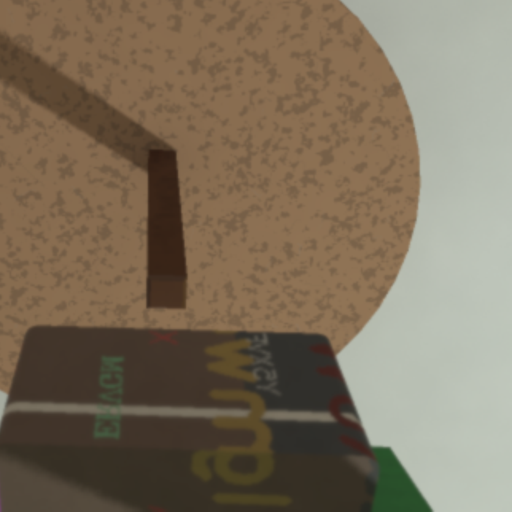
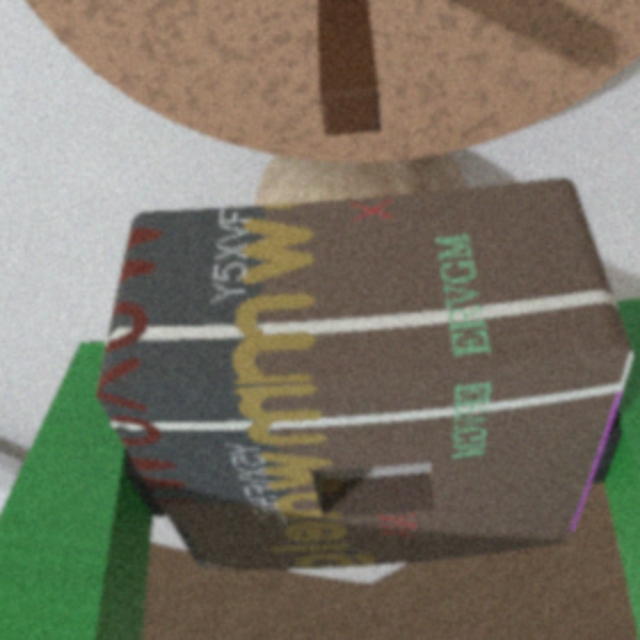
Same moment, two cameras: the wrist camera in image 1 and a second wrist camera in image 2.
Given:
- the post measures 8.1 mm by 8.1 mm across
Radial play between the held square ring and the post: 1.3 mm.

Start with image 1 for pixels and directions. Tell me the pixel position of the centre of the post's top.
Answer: (166, 294)
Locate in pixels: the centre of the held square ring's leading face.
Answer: (172, 442)
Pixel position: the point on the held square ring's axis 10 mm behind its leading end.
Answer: (174, 507)
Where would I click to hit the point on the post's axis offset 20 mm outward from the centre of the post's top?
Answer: (169, 367)
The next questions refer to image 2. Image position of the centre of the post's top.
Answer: (351, 115)
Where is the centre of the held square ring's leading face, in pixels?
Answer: (365, 331)
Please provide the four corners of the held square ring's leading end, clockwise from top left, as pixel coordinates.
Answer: (127, 209), (577, 172), (539, 406), (211, 432)
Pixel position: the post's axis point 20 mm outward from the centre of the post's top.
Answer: (358, 221)
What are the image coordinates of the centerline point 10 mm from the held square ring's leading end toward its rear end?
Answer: (370, 411)
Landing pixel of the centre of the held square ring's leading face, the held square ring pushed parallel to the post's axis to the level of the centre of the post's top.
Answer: (351, 119)
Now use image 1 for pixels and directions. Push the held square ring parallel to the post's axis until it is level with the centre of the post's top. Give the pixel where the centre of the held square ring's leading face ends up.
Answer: (166, 291)
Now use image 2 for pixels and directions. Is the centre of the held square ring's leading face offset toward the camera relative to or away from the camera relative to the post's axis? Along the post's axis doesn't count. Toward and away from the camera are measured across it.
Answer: Away
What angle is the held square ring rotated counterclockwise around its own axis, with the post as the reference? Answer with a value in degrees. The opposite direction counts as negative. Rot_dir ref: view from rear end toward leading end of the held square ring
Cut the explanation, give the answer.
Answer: 0.0
